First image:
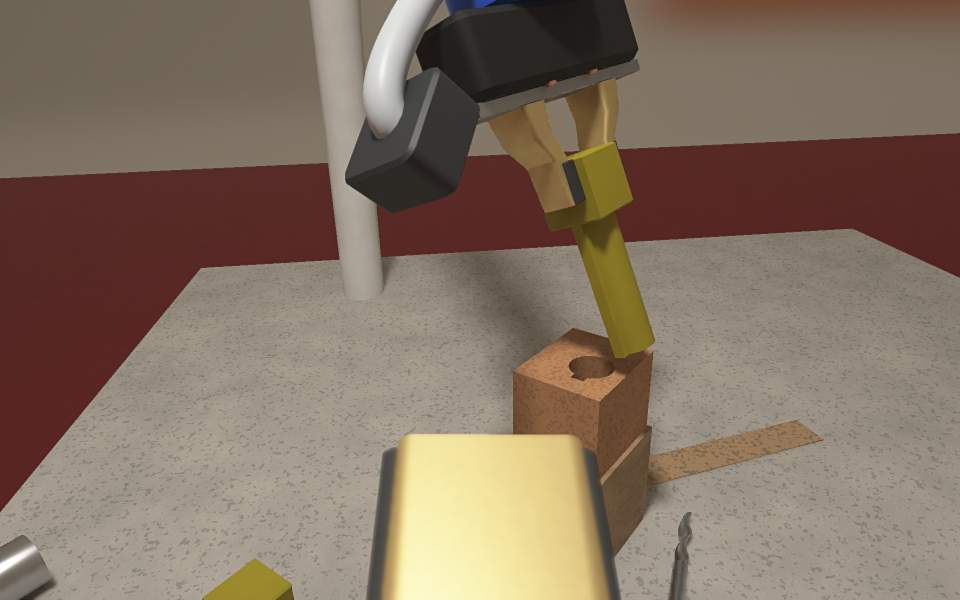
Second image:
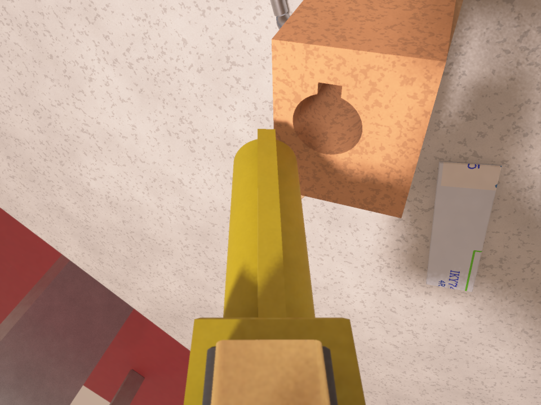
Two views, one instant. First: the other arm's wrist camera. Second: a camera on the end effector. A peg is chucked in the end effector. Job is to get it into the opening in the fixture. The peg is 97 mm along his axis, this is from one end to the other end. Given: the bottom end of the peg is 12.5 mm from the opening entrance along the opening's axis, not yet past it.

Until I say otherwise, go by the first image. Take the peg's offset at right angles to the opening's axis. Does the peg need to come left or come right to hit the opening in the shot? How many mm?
Left, 20.0 mm

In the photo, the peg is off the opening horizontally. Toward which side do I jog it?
The left side

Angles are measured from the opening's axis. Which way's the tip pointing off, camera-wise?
Toward the camera.
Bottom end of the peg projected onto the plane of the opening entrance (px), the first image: [632, 367]
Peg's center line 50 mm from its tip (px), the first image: [603, 251]
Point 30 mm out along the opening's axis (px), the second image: [299, 185]
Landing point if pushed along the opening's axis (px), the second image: [277, 143]

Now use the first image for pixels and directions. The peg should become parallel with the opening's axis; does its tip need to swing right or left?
Left

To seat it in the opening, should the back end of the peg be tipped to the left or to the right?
right

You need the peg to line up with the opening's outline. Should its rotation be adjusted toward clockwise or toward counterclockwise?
It should be adjusted toward counterclockwise.
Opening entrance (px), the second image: [326, 125]
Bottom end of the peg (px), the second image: [265, 164]
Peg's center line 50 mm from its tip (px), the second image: [268, 287]
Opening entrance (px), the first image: [591, 366]
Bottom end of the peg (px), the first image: [633, 345]
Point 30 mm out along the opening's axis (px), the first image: [594, 313]
